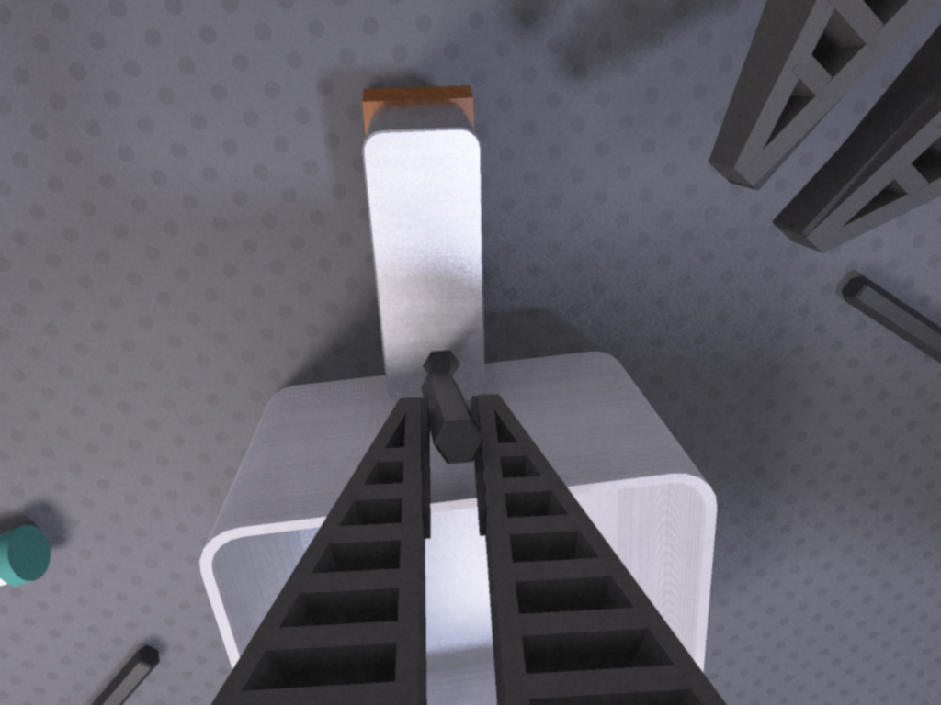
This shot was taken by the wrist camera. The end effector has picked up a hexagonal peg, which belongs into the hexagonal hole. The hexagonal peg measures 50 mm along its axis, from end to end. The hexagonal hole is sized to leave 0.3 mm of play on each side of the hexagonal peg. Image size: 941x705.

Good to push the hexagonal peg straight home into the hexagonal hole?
Not yet. Tilt the hexagonal peg's rear end 3.3° to the left and 19.9° away from the viewer, pivoting on its tip. Shift the hexagonal peg 1.1 mm to the right and 3.1 mm toward the viewer. Then guide it straight in.

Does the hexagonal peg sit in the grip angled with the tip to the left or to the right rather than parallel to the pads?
left

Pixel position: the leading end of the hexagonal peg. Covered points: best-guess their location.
x=439, y=385

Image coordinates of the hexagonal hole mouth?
x=441, y=364

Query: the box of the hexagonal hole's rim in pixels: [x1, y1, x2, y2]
[423, 350, 459, 379]

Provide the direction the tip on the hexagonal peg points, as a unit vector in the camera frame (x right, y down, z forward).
[-0.12, -0.16, 0.98]

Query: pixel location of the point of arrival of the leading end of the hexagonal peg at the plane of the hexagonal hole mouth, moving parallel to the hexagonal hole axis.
x=438, y=375
